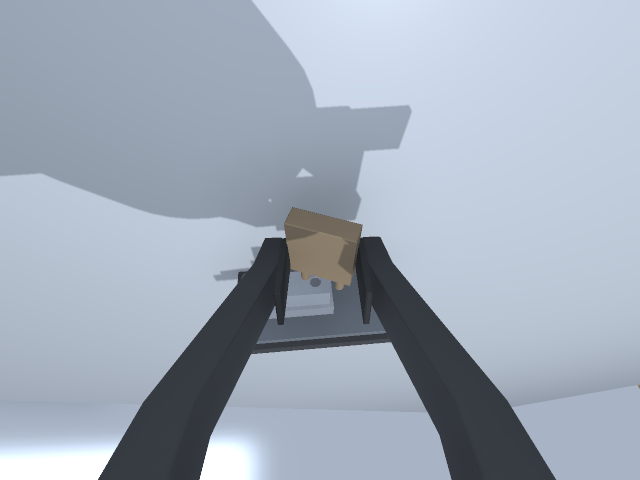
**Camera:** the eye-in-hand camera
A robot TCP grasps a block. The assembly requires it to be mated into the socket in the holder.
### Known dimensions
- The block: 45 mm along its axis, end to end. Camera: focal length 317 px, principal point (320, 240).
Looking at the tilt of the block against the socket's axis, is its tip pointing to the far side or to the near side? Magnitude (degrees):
0°
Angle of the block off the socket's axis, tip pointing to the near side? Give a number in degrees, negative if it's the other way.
0
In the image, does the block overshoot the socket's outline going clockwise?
Yes.
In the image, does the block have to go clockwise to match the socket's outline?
No.
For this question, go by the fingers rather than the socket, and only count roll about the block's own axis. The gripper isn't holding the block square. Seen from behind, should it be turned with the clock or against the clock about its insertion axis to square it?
It should be turned against the clock.
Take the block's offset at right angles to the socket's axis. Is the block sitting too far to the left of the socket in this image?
No
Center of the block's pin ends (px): (322, 281)
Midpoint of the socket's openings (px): (297, 283)
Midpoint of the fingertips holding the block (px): (322, 252)
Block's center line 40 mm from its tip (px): (323, 232)
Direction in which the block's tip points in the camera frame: [0.00, 0.58, 0.81]
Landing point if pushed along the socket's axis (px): (322, 281)
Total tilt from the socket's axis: 1°
